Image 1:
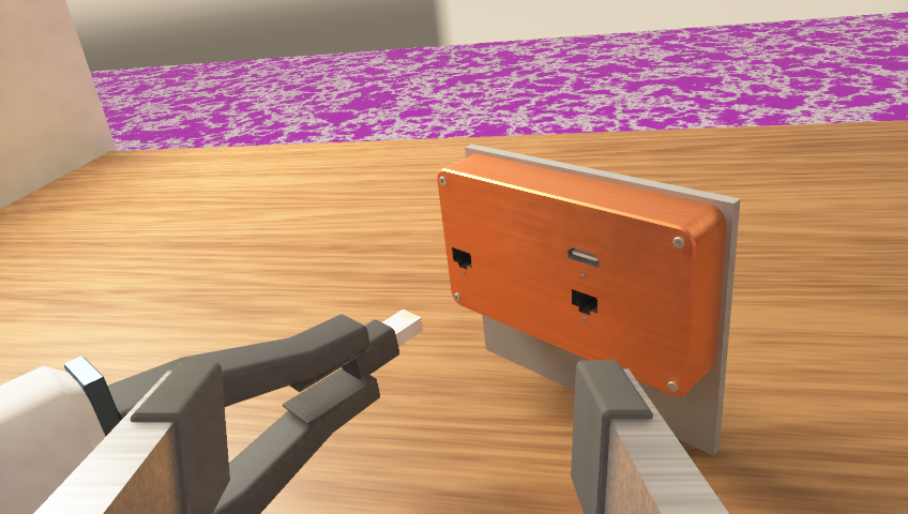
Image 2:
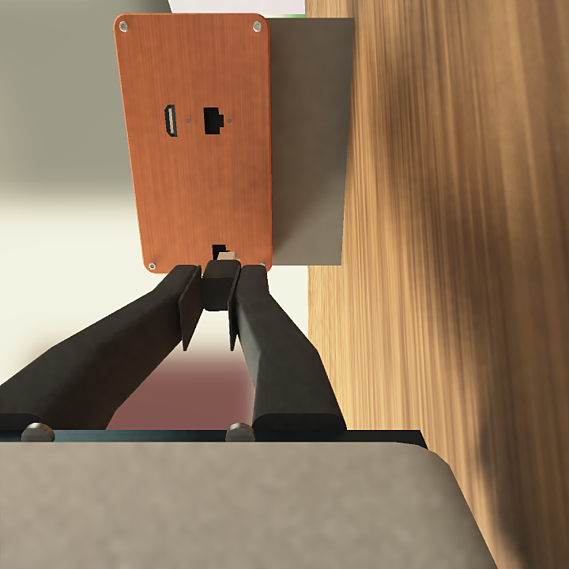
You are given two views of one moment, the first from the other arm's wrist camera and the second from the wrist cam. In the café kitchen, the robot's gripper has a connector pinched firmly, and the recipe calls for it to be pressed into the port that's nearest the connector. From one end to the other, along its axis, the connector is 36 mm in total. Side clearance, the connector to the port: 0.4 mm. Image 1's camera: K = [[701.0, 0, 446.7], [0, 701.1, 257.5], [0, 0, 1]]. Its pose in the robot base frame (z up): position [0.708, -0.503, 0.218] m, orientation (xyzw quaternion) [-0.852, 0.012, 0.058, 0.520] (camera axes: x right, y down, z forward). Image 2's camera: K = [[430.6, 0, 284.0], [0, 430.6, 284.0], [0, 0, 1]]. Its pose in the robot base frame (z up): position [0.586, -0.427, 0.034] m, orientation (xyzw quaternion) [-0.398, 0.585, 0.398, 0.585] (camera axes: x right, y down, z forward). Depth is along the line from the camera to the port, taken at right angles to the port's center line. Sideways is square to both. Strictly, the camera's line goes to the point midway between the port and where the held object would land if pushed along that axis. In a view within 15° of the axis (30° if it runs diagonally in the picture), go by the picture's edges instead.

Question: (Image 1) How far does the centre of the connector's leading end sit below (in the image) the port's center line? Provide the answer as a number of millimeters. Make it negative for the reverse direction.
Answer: 13.2

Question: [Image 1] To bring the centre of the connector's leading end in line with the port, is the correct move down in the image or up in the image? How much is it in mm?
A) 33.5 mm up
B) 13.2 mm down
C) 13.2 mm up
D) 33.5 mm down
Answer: C

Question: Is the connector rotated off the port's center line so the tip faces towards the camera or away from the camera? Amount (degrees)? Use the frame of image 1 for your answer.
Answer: Towards, 1°

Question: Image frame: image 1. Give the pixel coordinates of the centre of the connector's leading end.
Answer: (413,319)

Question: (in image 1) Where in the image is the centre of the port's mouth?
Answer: (461,257)

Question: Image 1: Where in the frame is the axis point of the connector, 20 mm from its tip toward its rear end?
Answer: (378,342)

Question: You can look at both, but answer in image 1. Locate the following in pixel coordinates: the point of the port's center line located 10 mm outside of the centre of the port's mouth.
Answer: (446,265)

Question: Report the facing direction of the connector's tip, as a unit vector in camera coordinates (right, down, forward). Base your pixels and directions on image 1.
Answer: [0.70, -0.43, 0.57]

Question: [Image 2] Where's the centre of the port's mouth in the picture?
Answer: (219,255)

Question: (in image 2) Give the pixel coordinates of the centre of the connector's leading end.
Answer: (227,264)

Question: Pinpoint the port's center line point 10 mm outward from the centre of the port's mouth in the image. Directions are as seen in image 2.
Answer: (216,261)

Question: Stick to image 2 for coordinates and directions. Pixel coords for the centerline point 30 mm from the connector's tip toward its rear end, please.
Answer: (221,289)

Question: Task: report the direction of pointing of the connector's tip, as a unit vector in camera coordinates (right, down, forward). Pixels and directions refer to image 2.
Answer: [-0.04, -0.37, 0.93]

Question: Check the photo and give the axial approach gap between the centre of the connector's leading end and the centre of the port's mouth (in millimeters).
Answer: 40.3 mm

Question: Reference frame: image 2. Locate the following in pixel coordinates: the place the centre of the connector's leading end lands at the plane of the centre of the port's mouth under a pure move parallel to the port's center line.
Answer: (236,239)

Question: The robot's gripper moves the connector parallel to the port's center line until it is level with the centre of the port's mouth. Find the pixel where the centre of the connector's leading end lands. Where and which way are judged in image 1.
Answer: (477,281)

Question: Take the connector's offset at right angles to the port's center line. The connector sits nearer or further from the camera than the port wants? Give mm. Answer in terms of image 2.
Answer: Nearer, 12.2 mm.

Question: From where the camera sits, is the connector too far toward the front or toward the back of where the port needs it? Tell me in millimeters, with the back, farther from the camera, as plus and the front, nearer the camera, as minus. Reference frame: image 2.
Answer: -12.2 mm
